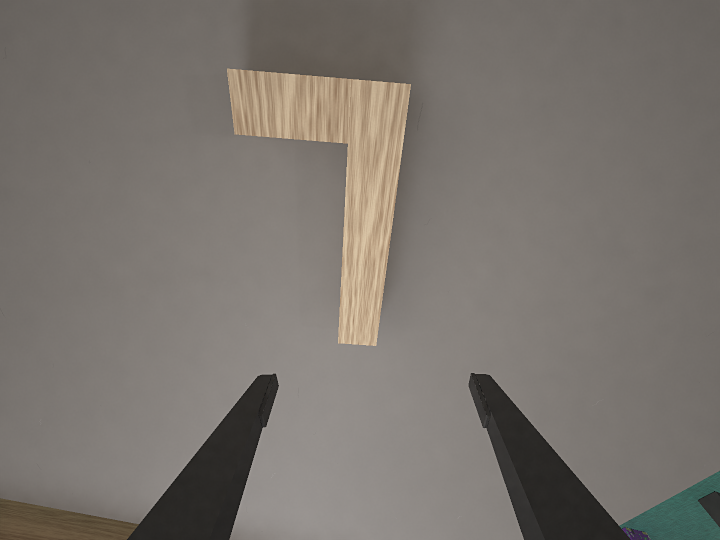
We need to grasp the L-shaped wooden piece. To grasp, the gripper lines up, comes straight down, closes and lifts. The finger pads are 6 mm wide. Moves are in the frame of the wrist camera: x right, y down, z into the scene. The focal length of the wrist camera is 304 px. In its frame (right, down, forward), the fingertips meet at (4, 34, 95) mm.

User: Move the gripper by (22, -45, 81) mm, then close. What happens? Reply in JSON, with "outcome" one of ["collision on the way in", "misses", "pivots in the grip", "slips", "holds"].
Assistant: {"outcome": "collision on the way in"}

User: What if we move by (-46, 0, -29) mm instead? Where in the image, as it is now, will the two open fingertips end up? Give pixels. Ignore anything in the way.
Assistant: (37, 425) and (304, 426)

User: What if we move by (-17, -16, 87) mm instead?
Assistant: (289, 301) and (389, 300)
